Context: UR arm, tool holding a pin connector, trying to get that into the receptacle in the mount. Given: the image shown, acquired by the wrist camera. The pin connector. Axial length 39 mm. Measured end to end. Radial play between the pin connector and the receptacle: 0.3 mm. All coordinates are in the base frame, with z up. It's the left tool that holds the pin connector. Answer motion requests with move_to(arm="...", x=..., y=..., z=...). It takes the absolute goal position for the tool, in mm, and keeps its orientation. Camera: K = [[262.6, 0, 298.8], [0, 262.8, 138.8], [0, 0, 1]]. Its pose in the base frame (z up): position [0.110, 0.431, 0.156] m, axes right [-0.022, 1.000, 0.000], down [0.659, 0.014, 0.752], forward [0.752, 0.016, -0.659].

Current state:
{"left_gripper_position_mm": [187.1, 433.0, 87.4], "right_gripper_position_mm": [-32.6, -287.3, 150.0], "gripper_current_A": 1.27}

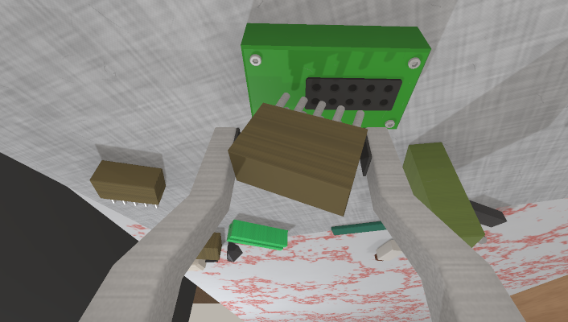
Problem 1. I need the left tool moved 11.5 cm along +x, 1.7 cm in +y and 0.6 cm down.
move_to(arm="left", x=302.1, y=450.0, z=81.4)
